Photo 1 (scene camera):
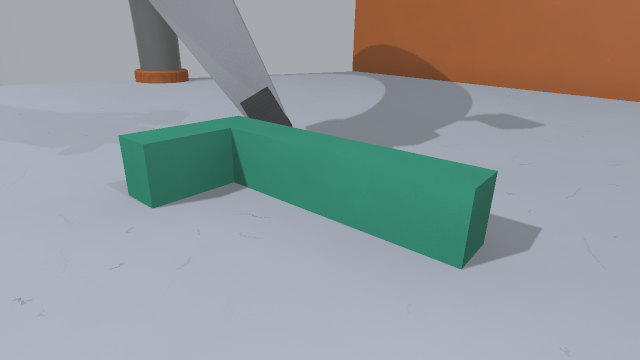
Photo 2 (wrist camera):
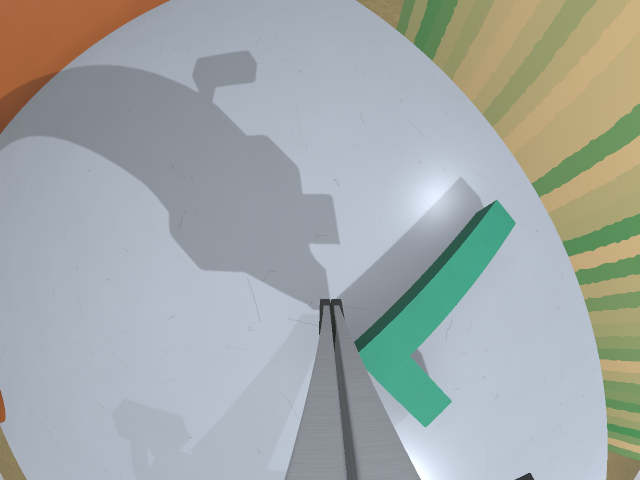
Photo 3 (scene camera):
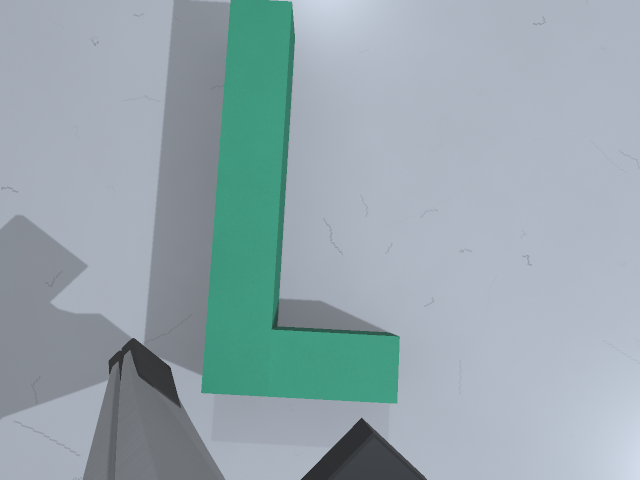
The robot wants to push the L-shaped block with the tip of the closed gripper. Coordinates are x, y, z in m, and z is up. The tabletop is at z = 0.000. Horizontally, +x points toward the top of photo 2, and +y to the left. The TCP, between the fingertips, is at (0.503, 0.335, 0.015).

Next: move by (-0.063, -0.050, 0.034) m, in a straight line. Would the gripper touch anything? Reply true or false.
true

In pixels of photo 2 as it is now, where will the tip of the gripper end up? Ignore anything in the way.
(425, 421)
